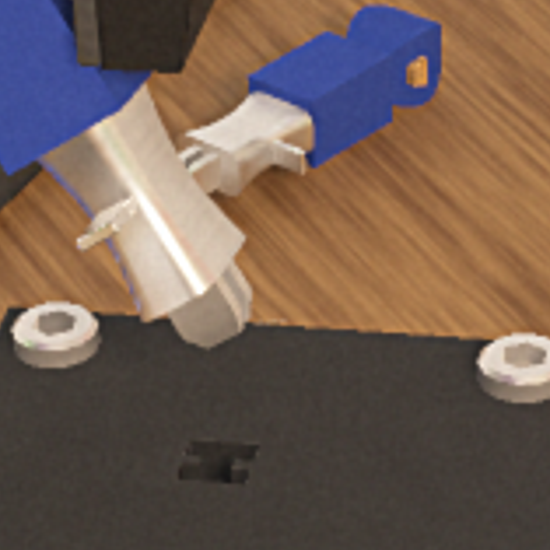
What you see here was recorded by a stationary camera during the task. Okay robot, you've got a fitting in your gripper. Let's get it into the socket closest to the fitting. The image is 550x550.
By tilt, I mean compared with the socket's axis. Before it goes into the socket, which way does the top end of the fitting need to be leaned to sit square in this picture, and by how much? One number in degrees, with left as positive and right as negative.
-29°

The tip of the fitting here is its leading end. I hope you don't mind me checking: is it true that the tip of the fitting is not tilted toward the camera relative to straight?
No

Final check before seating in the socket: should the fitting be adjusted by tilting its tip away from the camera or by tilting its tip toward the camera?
It should be adjusted by tilting its tip 19° away from the camera.

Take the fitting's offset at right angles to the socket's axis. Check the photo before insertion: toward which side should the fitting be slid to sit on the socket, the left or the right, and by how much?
The left, 1.4 mm

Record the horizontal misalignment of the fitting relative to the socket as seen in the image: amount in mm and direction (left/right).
1.4 mm right
